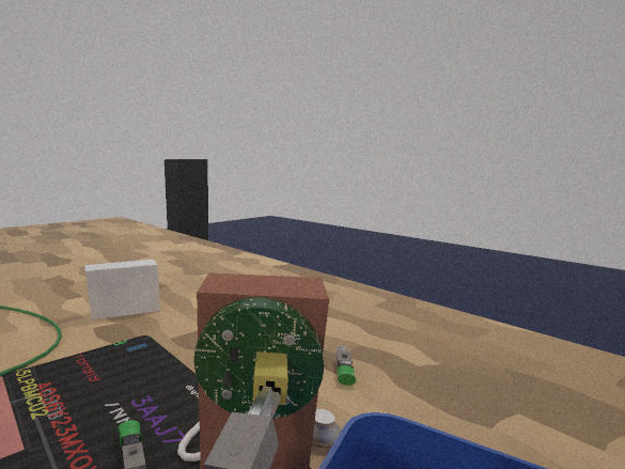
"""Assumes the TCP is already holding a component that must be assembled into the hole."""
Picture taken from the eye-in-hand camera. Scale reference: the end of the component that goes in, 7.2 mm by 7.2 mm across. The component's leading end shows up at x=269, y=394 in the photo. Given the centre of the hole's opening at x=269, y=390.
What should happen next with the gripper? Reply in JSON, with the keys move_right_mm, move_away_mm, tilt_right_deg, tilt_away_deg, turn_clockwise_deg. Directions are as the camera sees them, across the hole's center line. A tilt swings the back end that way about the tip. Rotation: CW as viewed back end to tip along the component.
{"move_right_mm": 0.0, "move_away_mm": 0.1, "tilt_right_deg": 15, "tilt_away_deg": -8, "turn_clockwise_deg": 14}
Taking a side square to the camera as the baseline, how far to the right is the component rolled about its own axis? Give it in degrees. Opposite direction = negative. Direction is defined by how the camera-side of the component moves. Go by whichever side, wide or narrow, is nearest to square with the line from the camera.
-29.4
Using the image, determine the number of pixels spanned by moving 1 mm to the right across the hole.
2.9
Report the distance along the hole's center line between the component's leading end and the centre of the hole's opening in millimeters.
2.5 mm
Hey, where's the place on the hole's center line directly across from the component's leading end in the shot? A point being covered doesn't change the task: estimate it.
x=269, y=394
